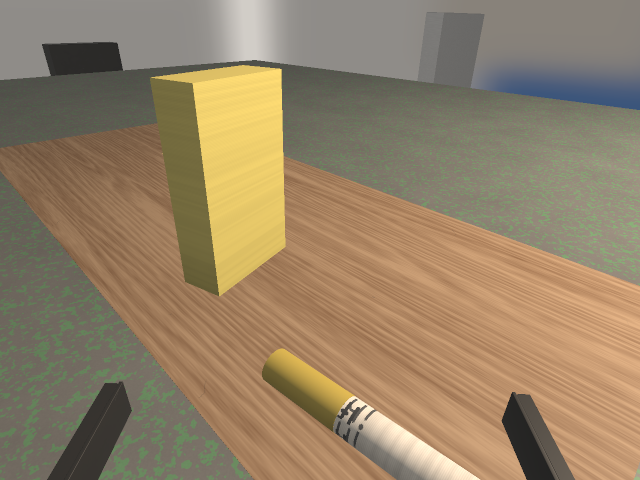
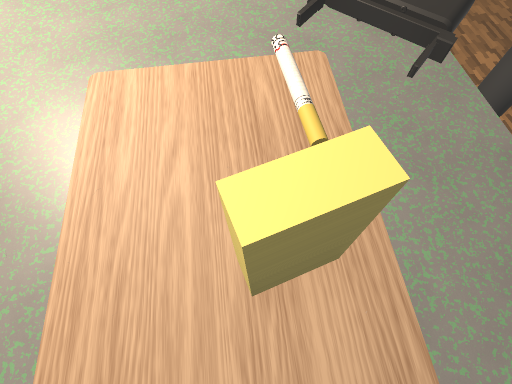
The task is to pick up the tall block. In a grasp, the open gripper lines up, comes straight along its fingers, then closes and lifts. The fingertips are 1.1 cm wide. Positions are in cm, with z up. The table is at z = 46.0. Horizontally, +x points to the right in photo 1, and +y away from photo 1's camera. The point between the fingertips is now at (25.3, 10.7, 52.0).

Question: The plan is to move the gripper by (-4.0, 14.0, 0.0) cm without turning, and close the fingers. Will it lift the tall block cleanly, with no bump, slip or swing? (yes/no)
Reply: yes
